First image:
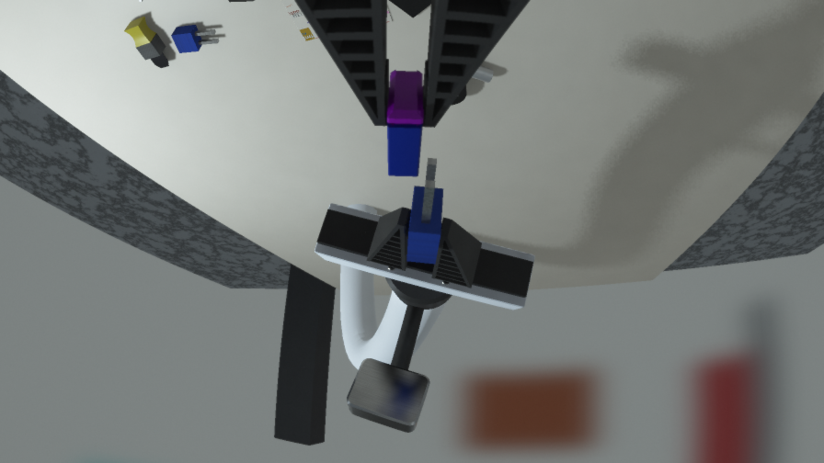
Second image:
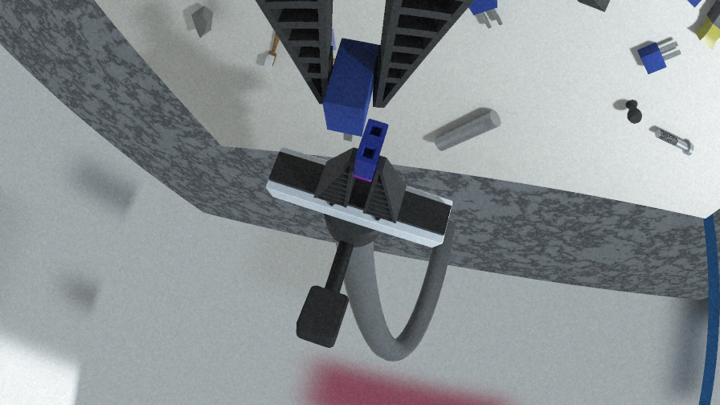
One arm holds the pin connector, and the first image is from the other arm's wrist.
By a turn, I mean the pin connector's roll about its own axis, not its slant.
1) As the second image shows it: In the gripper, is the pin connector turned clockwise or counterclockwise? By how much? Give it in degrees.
Clockwise, 10 deg
